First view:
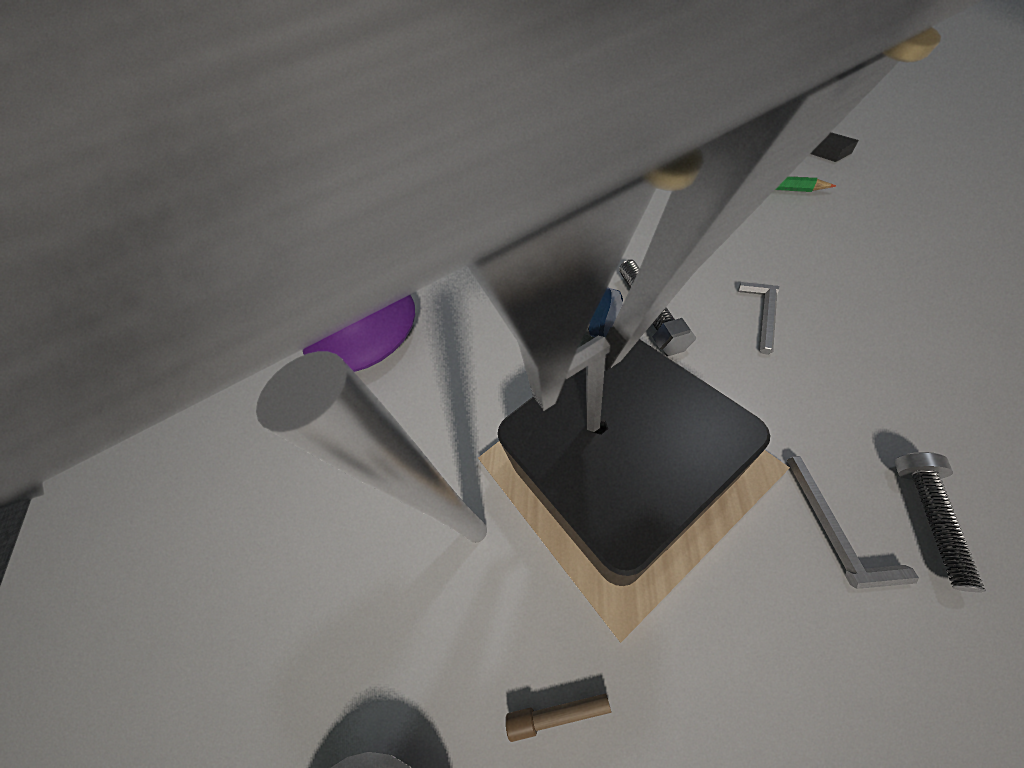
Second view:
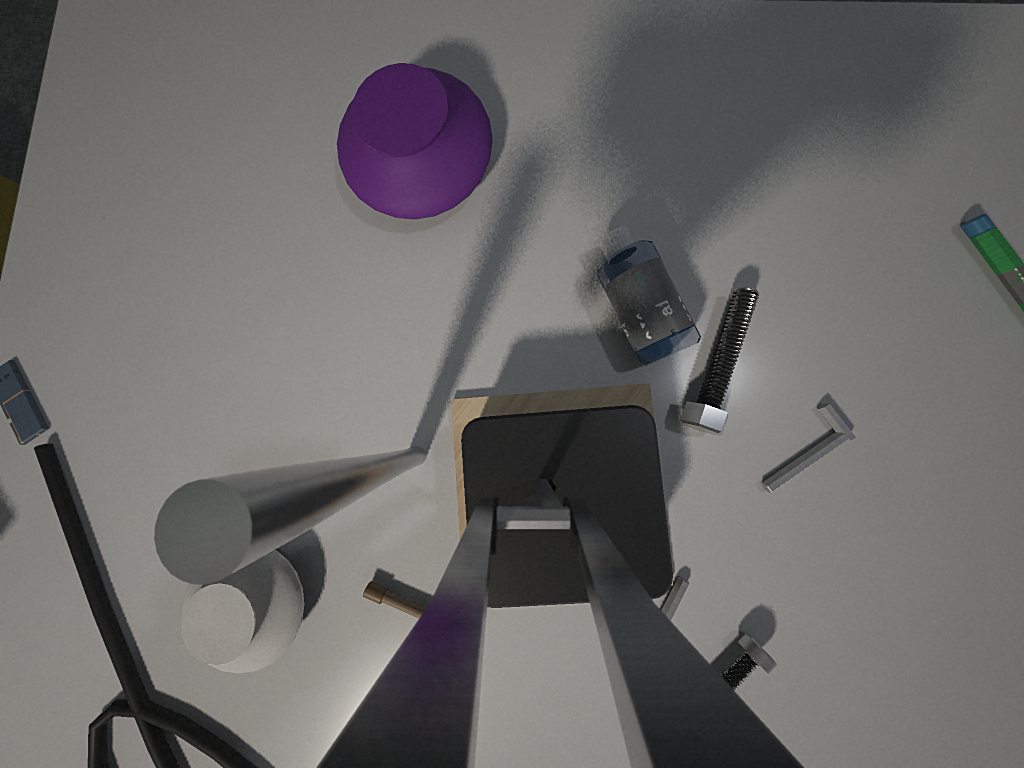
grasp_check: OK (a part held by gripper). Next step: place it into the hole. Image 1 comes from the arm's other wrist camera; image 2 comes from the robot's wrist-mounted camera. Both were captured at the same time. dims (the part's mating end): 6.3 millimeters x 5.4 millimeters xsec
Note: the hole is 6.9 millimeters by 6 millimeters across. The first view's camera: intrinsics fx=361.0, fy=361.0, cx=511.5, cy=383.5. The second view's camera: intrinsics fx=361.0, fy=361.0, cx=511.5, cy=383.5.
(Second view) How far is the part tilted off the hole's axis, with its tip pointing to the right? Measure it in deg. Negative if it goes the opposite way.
-3

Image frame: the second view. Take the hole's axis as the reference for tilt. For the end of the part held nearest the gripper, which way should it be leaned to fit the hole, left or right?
left

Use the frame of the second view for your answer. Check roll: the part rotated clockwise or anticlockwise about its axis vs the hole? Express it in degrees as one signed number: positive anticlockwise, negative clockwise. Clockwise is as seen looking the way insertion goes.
-5

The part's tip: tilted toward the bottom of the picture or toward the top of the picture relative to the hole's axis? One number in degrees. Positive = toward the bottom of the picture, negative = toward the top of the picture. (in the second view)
0

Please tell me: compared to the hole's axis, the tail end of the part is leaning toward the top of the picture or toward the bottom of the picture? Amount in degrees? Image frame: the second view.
0°

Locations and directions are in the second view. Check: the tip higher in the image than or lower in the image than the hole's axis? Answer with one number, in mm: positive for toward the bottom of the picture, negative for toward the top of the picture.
-1.3

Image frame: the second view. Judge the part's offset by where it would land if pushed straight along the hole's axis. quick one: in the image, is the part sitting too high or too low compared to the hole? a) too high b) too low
a
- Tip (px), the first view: (592, 426)
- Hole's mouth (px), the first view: (598, 426)
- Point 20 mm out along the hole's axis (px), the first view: (598, 402)
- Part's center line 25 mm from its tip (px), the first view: (594, 392)
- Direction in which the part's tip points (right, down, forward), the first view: [0.16, 0.58, 0.80]
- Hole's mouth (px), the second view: (548, 487)
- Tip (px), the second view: (542, 485)
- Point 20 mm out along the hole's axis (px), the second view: (550, 498)
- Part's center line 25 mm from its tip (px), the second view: (548, 498)
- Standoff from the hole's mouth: 1.1 mm
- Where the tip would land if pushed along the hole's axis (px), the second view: (542, 484)
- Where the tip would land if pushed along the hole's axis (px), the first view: (592, 427)
